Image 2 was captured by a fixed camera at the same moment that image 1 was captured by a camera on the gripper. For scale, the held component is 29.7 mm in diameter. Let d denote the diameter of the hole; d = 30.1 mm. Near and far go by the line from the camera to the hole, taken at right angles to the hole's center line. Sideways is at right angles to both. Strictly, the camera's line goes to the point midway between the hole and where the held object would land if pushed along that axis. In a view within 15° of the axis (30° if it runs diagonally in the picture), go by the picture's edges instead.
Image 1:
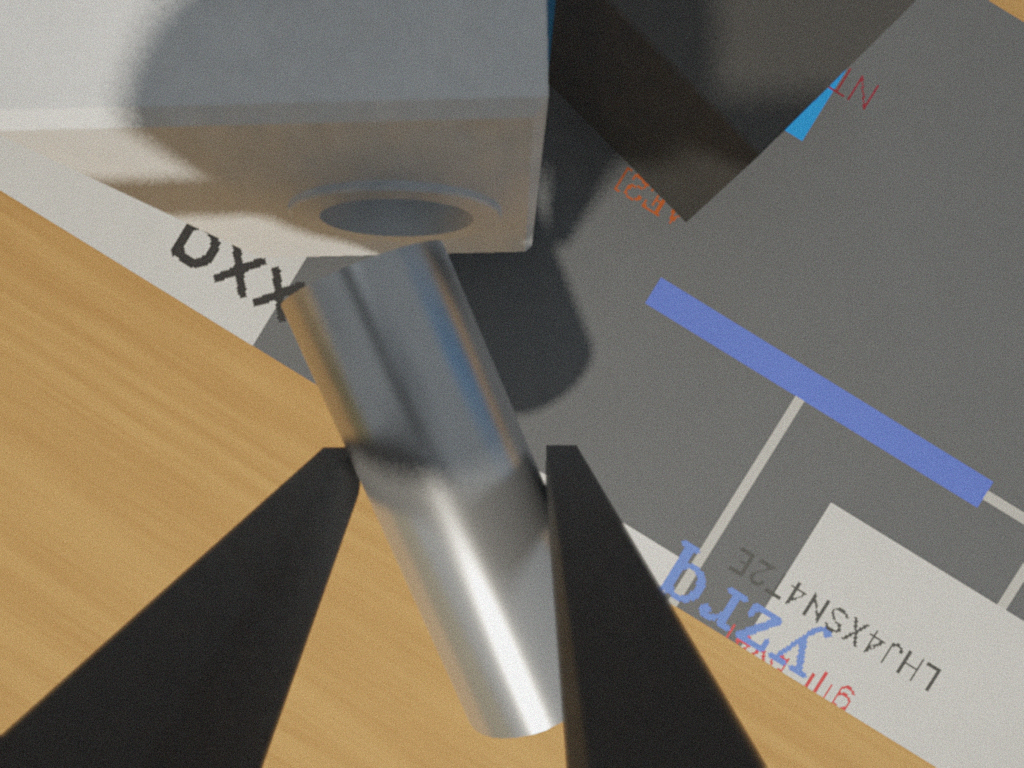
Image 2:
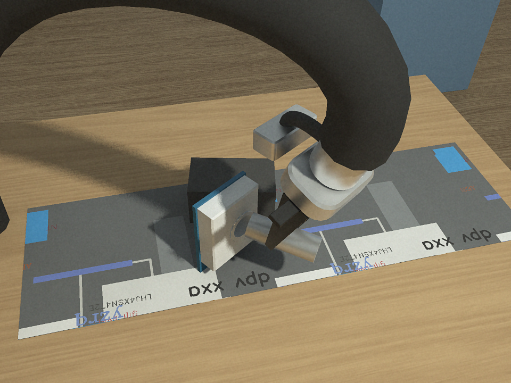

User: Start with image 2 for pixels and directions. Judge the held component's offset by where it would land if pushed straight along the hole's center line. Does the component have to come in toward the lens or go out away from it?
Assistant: out

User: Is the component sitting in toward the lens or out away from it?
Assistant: in

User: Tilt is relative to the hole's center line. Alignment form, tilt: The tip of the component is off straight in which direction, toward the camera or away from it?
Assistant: The tip is off straight by 17° toward the camera.

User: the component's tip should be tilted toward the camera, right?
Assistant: no

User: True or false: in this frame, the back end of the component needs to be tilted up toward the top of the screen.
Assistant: False
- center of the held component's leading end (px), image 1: (364, 275)
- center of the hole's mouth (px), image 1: (398, 219)
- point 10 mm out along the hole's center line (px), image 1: (399, 270)
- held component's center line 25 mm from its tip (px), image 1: (421, 406)
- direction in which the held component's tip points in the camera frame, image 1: [-0.39, -0.92, -0.09]
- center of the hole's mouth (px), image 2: (243, 226)
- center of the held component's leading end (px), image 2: (250, 224)
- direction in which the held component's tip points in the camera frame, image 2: [-0.93, -0.33, 0.17]
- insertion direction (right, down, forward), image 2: [-0.74, -0.49, 0.47]
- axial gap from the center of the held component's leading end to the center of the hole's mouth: 13.4 mm
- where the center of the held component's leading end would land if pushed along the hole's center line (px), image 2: (241, 218)
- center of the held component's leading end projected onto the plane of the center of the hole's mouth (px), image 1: (362, 197)

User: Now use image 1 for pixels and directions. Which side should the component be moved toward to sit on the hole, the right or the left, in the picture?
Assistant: right

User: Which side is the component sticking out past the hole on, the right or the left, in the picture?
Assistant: left
